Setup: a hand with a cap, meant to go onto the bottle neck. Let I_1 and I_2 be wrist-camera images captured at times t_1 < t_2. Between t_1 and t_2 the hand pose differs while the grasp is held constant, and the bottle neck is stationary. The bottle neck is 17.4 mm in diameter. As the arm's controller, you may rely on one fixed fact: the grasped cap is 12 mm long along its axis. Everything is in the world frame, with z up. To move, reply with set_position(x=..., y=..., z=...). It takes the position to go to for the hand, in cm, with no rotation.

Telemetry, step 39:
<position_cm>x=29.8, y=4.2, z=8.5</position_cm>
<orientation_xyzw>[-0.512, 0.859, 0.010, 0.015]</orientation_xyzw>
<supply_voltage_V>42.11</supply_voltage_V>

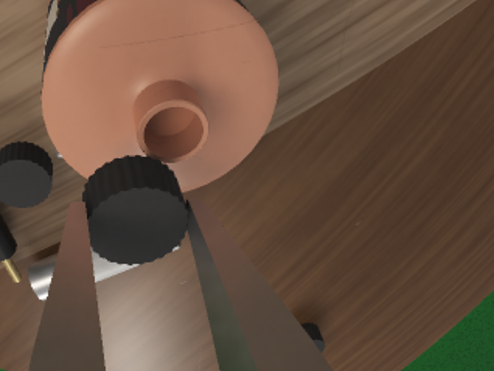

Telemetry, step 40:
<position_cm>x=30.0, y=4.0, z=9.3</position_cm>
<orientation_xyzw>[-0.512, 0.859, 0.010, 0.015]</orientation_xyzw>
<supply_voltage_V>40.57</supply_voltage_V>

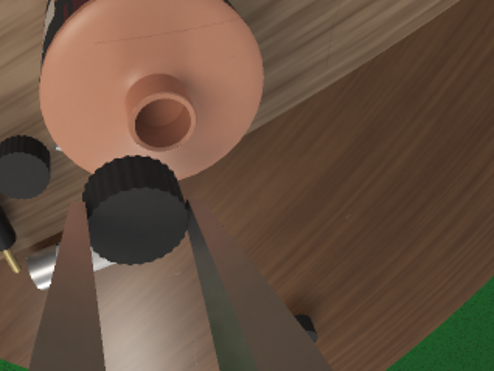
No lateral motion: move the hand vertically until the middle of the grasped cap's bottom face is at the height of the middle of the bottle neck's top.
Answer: set_position(x=30.0, y=4.0, z=8.1)

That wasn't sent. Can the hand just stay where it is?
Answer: set_position(x=30.0, y=4.0, z=9.3)
